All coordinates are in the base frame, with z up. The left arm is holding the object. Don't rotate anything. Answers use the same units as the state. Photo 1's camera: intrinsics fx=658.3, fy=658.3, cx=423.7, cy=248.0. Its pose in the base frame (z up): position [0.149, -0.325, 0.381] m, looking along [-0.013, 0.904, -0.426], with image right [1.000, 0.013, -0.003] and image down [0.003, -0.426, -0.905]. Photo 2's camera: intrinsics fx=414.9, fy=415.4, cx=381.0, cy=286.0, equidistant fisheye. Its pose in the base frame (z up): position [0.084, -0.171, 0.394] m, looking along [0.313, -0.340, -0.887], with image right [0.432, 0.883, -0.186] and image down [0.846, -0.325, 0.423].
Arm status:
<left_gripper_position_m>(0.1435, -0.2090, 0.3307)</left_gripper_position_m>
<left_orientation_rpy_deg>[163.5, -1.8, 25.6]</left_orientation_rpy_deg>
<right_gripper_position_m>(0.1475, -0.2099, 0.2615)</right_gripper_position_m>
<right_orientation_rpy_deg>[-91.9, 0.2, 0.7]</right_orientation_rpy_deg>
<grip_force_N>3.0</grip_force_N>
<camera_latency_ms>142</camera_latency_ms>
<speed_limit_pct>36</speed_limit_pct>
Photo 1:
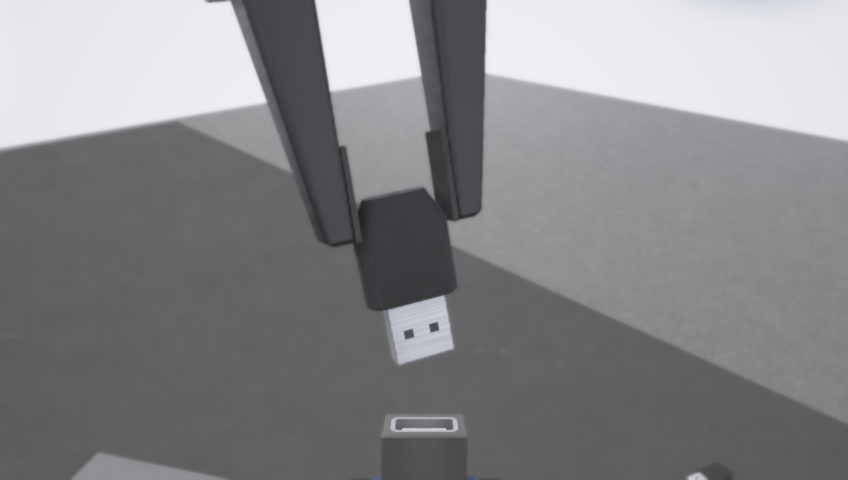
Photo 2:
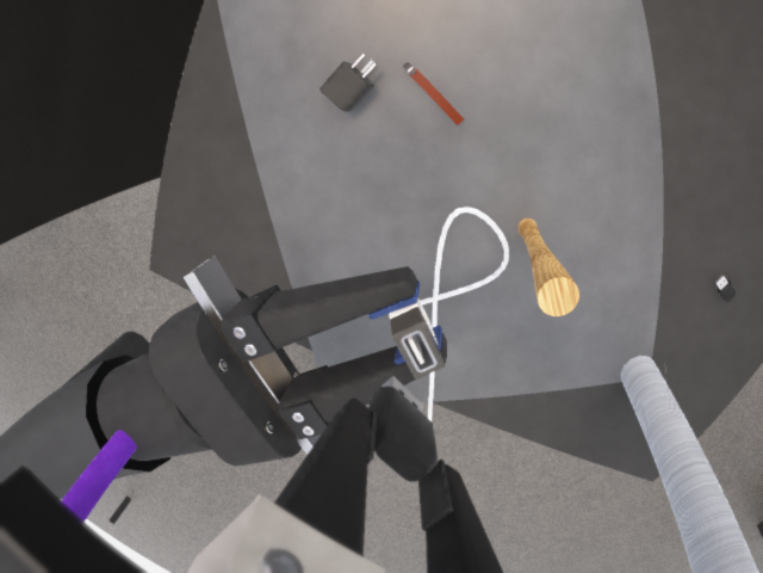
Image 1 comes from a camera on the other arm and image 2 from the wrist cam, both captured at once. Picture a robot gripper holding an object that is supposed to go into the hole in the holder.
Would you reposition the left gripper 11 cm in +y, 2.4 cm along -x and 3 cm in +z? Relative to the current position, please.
(-0.0240, 0.1100, 0.0300)
